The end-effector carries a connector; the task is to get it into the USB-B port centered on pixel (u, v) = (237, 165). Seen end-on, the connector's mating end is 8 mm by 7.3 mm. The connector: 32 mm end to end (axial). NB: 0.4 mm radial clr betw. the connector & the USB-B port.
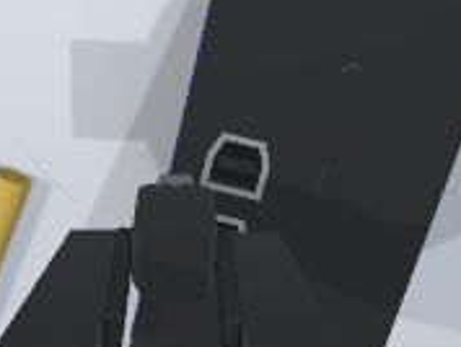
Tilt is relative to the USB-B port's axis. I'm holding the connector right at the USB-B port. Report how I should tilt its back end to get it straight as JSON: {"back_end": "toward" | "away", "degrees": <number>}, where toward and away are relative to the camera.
{"back_end": "toward", "degrees": 2}
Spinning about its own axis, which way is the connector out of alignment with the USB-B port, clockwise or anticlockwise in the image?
It's out anticlockwise.
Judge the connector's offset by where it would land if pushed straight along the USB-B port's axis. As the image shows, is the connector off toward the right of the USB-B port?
No
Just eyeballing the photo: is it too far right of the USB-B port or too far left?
It's too far left.
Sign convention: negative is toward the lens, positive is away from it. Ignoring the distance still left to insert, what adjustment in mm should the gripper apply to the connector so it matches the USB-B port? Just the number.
-6.0
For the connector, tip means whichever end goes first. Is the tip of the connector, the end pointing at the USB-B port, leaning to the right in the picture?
No
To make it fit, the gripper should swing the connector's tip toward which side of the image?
Right
